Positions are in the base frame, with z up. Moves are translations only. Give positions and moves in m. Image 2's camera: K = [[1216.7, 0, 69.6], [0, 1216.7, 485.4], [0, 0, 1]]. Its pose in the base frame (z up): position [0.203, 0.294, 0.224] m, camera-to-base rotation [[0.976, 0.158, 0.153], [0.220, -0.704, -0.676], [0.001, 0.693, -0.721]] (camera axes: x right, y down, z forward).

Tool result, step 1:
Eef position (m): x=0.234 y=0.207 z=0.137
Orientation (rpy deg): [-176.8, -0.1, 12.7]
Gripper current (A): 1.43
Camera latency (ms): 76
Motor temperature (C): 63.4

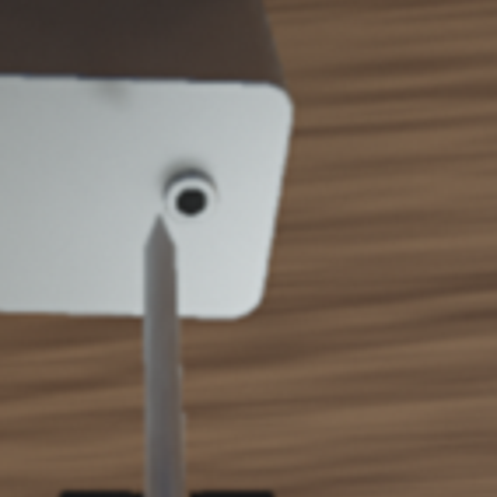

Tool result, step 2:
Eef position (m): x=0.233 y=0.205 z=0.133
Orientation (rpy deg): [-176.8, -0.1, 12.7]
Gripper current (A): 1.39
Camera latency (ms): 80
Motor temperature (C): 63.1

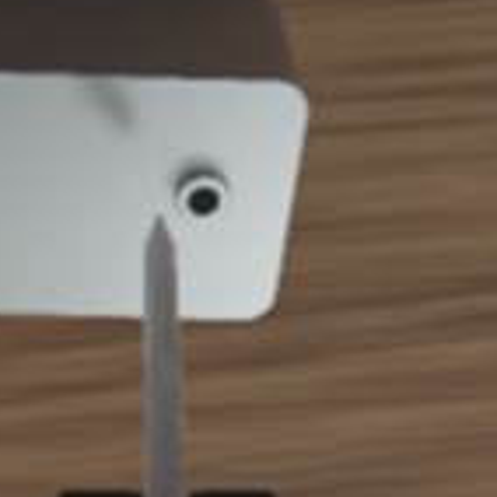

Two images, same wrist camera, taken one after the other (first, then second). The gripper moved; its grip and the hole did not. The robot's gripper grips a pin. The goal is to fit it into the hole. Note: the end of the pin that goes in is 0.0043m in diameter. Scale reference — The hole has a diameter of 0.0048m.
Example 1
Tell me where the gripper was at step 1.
x=0.234 y=0.207 z=0.137
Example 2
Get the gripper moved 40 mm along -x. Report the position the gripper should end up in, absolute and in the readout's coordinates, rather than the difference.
x=0.193 y=0.205 z=0.133
